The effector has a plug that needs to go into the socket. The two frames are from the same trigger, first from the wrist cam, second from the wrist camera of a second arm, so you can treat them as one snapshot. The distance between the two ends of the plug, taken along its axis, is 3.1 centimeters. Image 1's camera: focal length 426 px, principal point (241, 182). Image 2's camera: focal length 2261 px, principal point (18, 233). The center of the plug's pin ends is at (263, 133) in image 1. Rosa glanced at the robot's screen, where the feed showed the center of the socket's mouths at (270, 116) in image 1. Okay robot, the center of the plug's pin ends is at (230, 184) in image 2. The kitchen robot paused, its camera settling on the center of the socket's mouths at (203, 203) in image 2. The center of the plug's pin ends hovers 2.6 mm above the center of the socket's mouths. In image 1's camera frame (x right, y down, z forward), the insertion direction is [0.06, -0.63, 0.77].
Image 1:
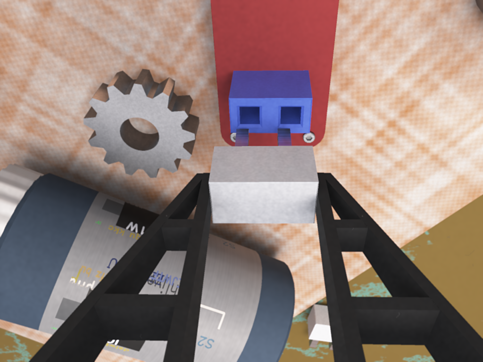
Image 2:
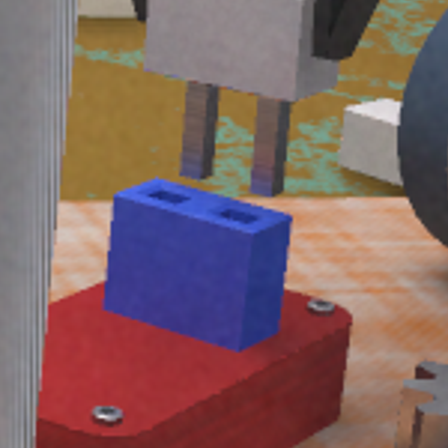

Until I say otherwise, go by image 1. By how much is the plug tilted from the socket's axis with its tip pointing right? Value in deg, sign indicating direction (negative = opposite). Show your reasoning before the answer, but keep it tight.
Tip at (263, 133)
30 mm back along its center line: (263, 200)
If it were straight, that would be at (260, 202)
The difference has a component of 2.8 px right
At about 4.19 px/mm, that's 2.8 / 4.19 = 0.7 mm
Its tail end leans asin(0.7 / 30) = 1° that way, so its tip points left
So: -1

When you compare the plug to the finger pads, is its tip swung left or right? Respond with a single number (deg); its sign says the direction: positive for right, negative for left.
0

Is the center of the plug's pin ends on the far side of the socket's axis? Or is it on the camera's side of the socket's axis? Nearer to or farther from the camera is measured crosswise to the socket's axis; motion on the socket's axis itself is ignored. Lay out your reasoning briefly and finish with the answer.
Image 1: tip at (263, 133), socket at (270, 116)
Image 2: tip at (230, 184), socket at (203, 203)
Let g be the gap along the axis, d the offset away from image 1's camera, and s the offset to the right in image 1
s ≈ -1.9 mm
In image 1 it looks 5.0 mm out along the axis: 0.51 g + 0.86 d + 0.01 s = 5.0
In image 2 it looks 3.3 mm out along the axis: 0.96 g + 0.25 d + 0.15 s = 3.3
Solving: g = 2.6 mm, d = 4.3 mm
So: Far side

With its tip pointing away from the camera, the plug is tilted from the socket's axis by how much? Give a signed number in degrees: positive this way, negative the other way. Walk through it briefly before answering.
If it were straight, the plug would be seen about 33° from end-on
It's seen about 32° from end-on
Its tail end leans 33 - 32 = 1° towards the camera, so its tip points away from the camera
So: 1

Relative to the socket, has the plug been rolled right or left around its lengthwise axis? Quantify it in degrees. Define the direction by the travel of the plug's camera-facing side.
0°

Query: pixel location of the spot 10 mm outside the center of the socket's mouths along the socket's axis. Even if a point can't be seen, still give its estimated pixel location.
(269, 135)

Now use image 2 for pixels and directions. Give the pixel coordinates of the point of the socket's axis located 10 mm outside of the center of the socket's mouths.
(210, 138)

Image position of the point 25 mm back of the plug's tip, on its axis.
(244, 18)

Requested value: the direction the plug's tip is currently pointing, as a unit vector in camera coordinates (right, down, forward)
[-0.05, 0.95, 0.31]

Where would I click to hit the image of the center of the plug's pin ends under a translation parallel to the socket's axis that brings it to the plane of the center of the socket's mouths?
(229, 200)

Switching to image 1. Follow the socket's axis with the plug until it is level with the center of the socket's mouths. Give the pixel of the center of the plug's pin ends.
(263, 129)
